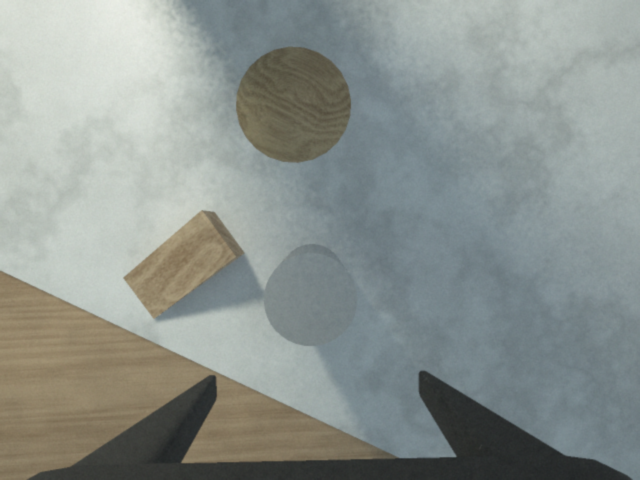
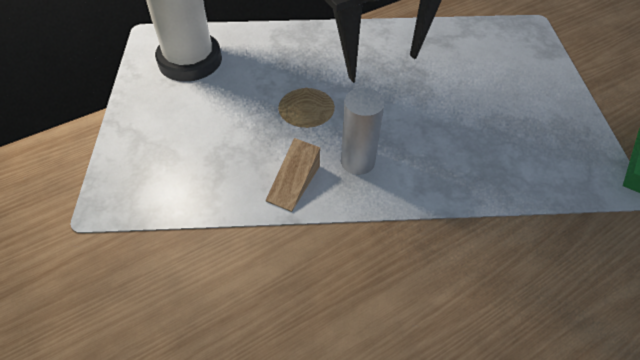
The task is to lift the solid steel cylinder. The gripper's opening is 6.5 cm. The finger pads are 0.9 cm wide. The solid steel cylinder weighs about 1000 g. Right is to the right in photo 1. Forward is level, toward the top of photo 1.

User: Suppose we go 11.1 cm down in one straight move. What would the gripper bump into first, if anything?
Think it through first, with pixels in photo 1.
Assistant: Path of the gripper's tip: (317, 384) to (316, 316)
Height above the table: 15.2 cm to 4.1 cm
Nothing is in the way.
Answer: Nothing
